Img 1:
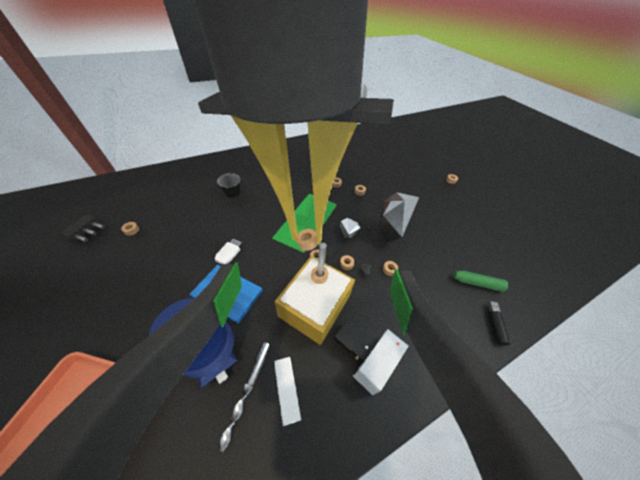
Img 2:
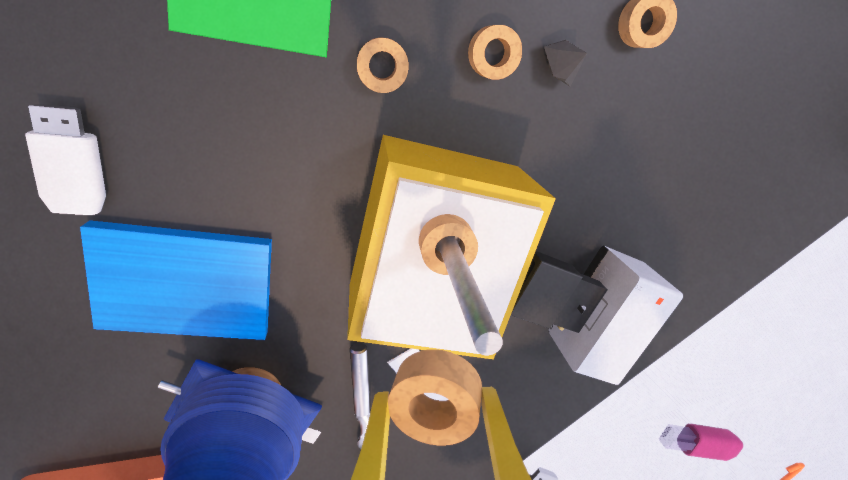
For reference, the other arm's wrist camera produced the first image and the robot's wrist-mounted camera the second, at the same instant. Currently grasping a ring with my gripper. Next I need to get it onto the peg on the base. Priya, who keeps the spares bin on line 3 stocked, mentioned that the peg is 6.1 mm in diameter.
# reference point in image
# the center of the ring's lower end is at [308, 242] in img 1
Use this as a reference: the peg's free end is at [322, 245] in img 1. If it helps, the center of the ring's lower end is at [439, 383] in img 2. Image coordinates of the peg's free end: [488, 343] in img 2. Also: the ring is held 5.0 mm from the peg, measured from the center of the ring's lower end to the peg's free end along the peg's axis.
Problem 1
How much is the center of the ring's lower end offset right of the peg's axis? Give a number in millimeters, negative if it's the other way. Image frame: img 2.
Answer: -12.4
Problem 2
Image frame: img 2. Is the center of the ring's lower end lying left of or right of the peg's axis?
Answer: left
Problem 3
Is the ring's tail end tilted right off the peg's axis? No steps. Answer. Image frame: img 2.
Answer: no
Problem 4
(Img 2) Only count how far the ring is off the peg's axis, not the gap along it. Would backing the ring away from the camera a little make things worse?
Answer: Yes
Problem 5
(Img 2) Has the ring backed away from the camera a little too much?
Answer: Yes
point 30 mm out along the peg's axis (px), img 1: [325, 222]
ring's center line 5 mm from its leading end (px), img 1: [307, 238]
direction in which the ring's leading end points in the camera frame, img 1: [0.24, 0.66, 0.71]
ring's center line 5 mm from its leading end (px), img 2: [435, 401]
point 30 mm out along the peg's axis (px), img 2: [538, 463]
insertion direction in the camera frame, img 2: [-0.13, -0.41, 0.90]
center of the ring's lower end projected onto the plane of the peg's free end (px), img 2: [435, 366]
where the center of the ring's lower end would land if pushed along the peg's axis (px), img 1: [308, 246]
